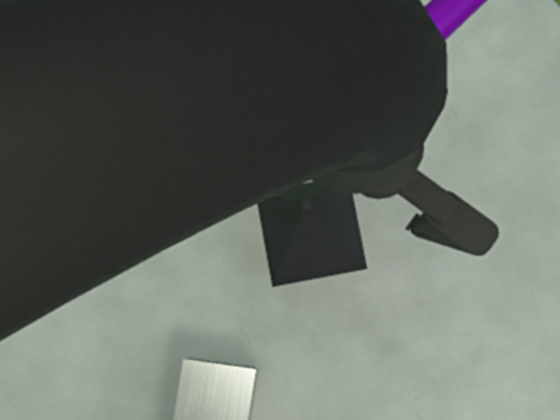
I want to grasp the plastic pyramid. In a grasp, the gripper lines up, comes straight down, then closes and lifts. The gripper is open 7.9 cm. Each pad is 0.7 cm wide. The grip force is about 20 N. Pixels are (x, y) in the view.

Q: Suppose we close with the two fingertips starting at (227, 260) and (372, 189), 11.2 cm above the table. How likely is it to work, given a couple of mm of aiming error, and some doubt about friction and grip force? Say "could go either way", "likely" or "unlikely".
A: could go either way
